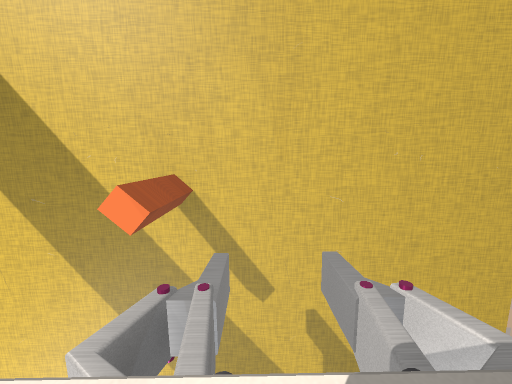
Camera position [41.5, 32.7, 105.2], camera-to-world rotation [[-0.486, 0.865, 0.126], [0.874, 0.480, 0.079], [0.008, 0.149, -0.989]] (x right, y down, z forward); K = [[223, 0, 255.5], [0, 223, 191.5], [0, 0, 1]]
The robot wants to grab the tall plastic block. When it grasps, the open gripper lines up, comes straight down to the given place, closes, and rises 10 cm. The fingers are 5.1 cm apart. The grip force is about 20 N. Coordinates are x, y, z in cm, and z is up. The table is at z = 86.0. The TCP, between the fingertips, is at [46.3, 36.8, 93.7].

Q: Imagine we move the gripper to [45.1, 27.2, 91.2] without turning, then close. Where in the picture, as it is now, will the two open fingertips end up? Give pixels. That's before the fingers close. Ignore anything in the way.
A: [107, 165] and [189, 164]

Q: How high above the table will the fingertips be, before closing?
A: 5.2 cm

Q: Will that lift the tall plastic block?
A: No.

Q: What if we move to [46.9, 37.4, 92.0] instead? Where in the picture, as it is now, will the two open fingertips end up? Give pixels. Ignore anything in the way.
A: [237, 270] and [318, 269]

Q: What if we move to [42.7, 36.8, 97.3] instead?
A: [265, 240] and [402, 238]

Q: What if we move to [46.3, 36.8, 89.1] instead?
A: [236, 241] and [303, 241]
